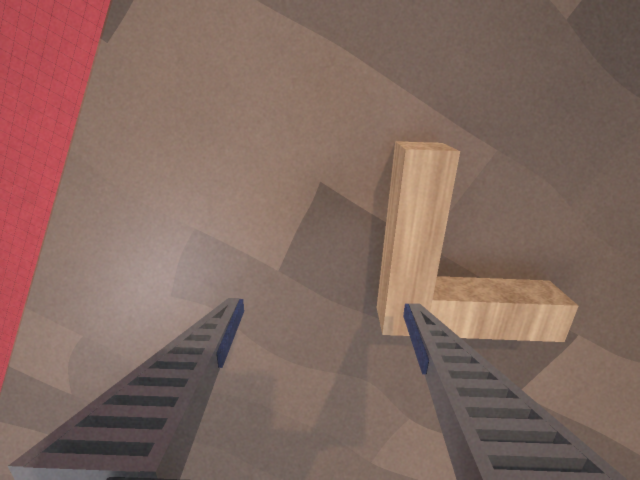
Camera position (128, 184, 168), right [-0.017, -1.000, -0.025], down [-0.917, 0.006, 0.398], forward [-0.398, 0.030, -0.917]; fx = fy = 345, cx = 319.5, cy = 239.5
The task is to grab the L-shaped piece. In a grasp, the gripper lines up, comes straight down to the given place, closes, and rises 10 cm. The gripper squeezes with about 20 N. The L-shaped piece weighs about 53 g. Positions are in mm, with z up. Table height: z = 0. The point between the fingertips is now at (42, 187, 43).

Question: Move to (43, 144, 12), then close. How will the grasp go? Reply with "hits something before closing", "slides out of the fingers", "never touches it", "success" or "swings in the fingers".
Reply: success

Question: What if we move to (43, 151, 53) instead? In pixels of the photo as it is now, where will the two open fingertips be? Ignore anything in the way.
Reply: (326, 318) and (499, 323)

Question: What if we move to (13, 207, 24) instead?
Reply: (219, 330) and (353, 334)

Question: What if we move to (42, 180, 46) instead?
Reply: (258, 308) and (421, 313)

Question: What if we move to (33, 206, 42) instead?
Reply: (203, 320) and (358, 325)

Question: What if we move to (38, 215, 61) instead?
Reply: (163, 339) and (340, 345)

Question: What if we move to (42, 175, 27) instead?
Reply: (277, 285) and (422, 289)

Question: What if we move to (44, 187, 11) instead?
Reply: (257, 265) and (391, 269)
